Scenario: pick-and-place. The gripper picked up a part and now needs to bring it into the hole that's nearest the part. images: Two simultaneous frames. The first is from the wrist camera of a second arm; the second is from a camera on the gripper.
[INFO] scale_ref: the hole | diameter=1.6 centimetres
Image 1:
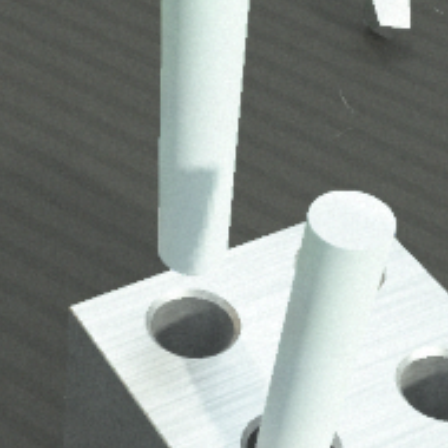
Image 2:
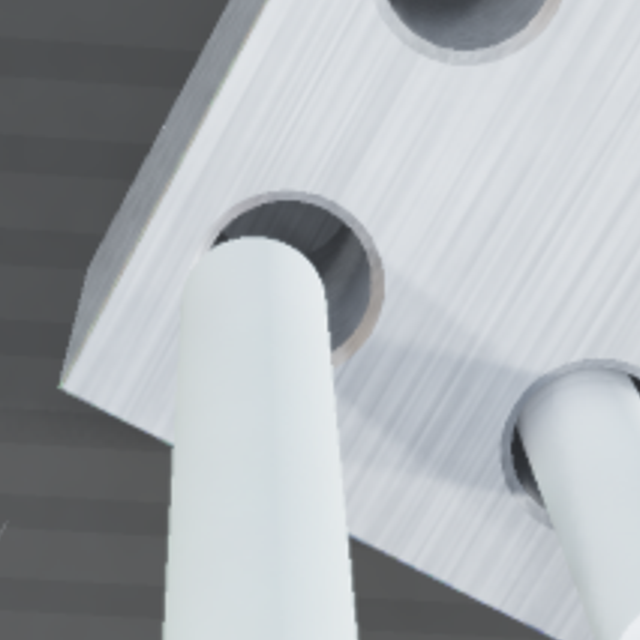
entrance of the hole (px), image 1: [193, 322]
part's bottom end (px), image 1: [192, 251]
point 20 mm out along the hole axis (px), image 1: [204, 244]
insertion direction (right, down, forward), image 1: [-0.04, 0.60, 0.80]
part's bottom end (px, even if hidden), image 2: [253, 301]
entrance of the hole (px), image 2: [287, 286]
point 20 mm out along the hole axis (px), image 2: [292, 344]
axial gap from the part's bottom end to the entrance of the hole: 14.6 mm
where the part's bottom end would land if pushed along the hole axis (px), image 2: [252, 261]
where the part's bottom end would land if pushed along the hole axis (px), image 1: [184, 308]
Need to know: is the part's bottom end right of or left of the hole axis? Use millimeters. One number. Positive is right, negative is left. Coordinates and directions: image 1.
-2.0
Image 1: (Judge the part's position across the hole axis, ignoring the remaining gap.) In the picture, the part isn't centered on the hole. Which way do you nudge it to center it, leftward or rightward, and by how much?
Rightward, 2.0 mm
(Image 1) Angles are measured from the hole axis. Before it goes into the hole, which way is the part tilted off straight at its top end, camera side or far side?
Camera side
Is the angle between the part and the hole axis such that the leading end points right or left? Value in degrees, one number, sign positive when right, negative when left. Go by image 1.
3
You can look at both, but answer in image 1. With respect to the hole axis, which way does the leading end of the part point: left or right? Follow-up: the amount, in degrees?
3° right
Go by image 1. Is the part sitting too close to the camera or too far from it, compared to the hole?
Too far
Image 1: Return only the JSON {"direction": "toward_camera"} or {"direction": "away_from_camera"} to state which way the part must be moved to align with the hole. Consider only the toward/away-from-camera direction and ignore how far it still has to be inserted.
{"direction": "toward_camera"}
